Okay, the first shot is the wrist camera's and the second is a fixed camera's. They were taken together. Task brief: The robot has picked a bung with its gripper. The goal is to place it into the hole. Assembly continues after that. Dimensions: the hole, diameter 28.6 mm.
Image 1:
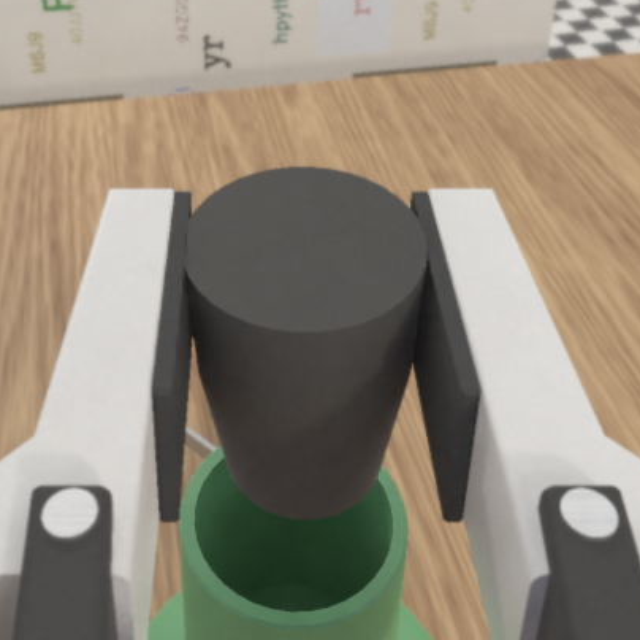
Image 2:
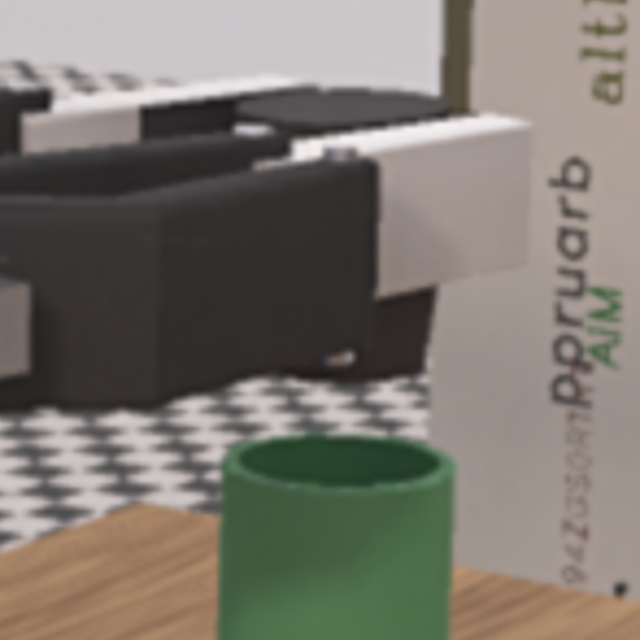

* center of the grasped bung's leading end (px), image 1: (303, 447)
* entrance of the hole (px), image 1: (293, 514)
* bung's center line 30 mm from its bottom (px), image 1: (303, 284)
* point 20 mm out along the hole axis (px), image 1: (296, 415)
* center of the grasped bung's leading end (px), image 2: (348, 367)
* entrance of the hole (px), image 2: (338, 460)
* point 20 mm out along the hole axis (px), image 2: (343, 321)
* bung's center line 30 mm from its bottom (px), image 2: (345, 155)
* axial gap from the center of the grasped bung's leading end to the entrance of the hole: 13.7 mm
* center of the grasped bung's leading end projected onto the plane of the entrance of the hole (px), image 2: (345, 462)
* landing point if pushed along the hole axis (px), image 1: (301, 514)
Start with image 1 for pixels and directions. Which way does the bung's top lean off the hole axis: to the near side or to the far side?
near side
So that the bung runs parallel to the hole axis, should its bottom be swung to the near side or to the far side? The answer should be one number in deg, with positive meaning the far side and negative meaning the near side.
-2
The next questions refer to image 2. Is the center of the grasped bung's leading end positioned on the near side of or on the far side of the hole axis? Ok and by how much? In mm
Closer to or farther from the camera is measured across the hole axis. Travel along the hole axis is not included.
near side, 0.7 mm
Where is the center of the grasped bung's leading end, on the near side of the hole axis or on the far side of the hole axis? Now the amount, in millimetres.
near side, 0.7 mm
